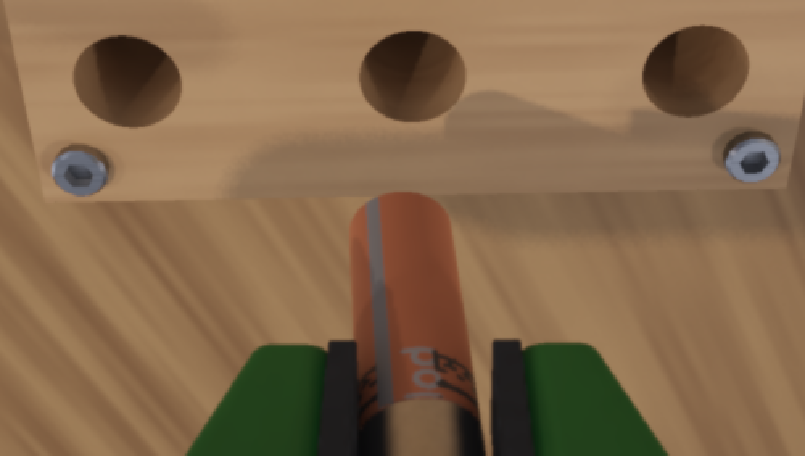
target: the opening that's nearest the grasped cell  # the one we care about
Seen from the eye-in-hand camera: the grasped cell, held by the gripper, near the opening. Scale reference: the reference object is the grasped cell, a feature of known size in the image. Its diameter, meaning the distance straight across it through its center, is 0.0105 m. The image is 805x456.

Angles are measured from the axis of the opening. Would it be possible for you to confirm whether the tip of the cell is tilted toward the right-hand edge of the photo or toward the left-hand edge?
It is tilted toward the left-hand edge.

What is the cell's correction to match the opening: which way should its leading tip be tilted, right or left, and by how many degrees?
Right, 2.4 degrees

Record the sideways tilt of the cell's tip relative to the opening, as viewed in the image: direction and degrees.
Left, 2.4°

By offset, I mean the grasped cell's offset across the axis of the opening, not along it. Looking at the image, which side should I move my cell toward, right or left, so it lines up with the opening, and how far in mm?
Right, 2 mm

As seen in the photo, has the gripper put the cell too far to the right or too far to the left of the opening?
It has put it too far to the left.

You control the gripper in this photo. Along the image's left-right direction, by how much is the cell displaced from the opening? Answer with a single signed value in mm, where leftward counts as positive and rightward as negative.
+2 mm

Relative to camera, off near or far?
Far

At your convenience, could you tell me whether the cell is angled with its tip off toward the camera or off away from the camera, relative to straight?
Toward

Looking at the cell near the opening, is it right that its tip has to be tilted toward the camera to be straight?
No
